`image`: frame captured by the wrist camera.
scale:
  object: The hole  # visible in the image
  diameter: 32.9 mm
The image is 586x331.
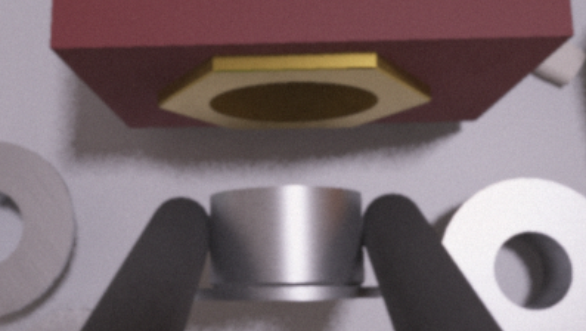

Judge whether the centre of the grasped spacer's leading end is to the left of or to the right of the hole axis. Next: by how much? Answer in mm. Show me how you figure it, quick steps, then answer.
Leading end at (285, 195), hole at (293, 104)
Gap along the axis ≈ 17.8 mm
Pushed straight in, it lands at (283, 104)
Its miss has a component of 9.6 px to the left
Scale that way ≈ 5.13 px/mm
Offset = 9.6 / 5.13 = 1.9 mm
=> 1.9 mm left

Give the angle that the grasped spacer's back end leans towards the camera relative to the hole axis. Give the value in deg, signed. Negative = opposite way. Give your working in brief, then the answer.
If it were straight, the grasped spacer would be seen about 83° from end-on
It's seen about 83° from end-on
Its back end leans 83 - 83 = 0°
=> 0

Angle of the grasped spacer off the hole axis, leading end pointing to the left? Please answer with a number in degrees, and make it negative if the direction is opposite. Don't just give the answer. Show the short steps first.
Leading end at (285, 195)
10 mm back along its center line: (286, 249)
If it were straight, that would be at (286, 249)
The difference has a component of 0.0 px to the right
At about 5.33 px/mm, that's 0.0 / 5.33 = 0.0 mm
Its back end leans asin(0.0 / 10) = 0° that way
=> 0

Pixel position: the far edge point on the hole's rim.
(293, 122)

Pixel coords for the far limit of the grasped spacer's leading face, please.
(286, 204)

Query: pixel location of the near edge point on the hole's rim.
(293, 81)

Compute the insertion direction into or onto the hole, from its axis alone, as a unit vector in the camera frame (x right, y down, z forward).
[-0.01, -0.98, 0.20]

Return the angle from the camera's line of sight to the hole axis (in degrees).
76

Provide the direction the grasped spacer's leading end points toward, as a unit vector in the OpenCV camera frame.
[-0.01, -0.98, 0.20]

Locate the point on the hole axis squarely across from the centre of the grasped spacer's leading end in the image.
(295, 195)
